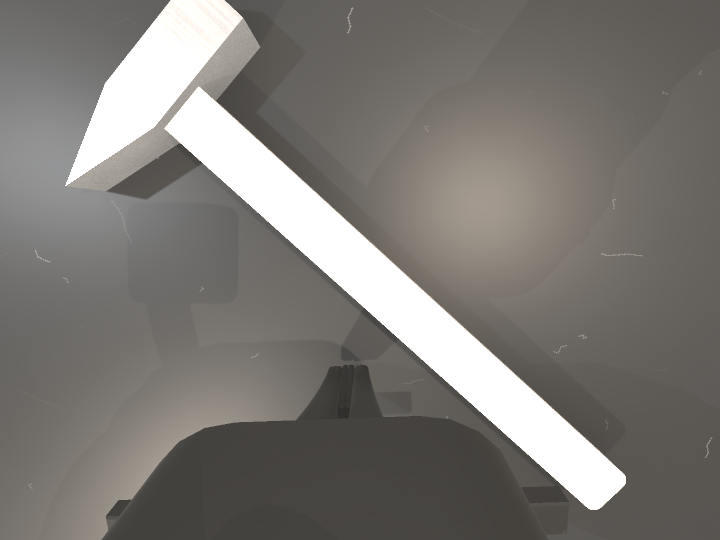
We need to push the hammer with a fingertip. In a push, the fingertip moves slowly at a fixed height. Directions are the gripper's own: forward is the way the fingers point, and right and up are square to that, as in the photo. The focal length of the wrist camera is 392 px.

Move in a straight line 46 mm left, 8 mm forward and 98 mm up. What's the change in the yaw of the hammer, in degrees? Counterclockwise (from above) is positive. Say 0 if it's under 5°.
22

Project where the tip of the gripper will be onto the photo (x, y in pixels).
(226, 146)
